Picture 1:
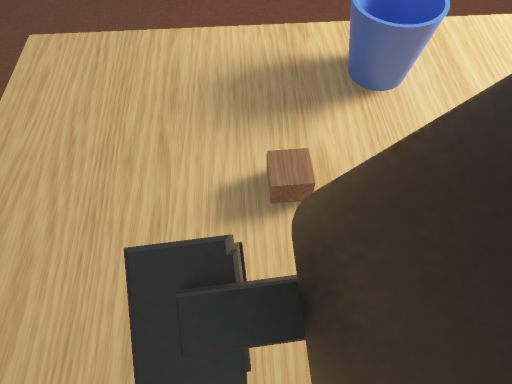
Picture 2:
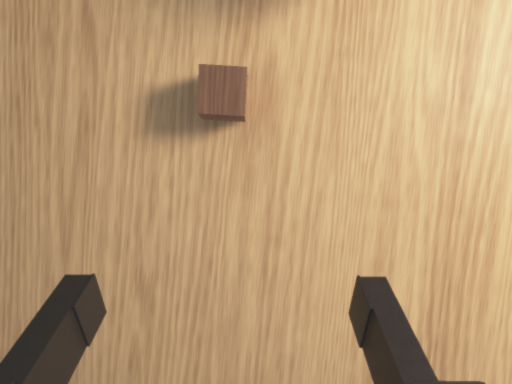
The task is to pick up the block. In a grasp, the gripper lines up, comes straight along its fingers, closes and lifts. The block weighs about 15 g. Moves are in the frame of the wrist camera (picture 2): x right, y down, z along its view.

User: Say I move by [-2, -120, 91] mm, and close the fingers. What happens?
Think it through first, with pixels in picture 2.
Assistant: Open fingertips: [161, 81] and [310, 83]
Their height above the table: 10 mm
Way in: clear.
The fingers overlap it by 22 mm from their tips.
Width at the pads: 31 mm
Once gripped, the pads press on it head-on.
Weight: about 15 g
Center of mass: [223, 94]
The pads can hold that.
Answer: It's held firmly, and lifts cleanly.
